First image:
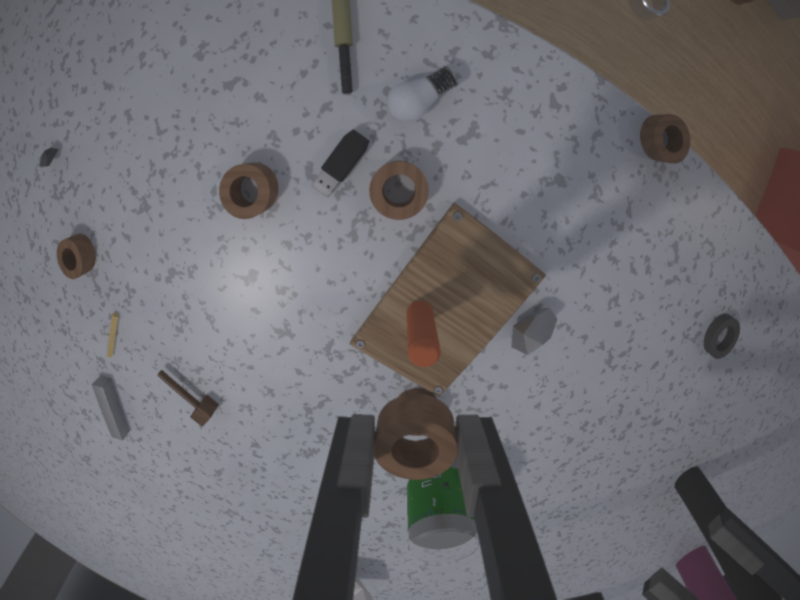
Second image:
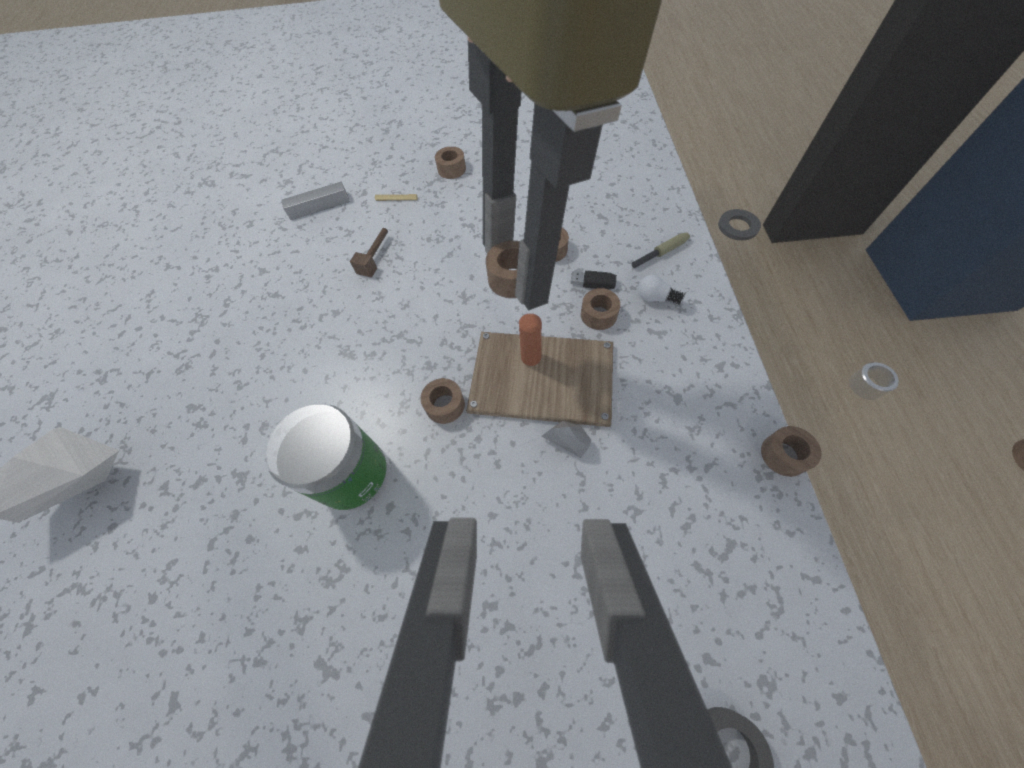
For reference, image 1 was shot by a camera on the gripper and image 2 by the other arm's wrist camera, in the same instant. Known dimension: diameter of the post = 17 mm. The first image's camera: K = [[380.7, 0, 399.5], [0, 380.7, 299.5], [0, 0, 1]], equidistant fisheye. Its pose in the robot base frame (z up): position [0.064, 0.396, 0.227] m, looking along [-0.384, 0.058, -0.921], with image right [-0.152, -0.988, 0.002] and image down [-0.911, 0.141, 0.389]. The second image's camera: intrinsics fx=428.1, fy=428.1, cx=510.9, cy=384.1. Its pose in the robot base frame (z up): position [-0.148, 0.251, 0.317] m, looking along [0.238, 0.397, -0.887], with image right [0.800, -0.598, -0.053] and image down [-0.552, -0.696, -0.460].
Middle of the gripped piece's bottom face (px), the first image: [415, 424]
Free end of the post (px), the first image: [424, 355]
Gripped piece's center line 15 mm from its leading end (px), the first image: [415, 448]
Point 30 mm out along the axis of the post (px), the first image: [428, 389]
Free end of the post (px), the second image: [530, 321]
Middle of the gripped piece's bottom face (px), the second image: [513, 279]
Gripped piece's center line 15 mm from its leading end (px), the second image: [512, 261]
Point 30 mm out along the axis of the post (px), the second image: [529, 294]
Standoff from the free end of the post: 43.7 mm
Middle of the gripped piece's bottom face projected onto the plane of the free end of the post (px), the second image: [516, 319]
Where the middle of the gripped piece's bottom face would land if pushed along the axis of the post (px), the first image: [412, 368]

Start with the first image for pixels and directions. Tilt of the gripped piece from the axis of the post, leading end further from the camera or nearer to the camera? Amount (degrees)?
Further, 2 degrees

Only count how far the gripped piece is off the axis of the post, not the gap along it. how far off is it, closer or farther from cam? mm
farther, 7.7 mm

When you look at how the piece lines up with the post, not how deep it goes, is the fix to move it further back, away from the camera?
No
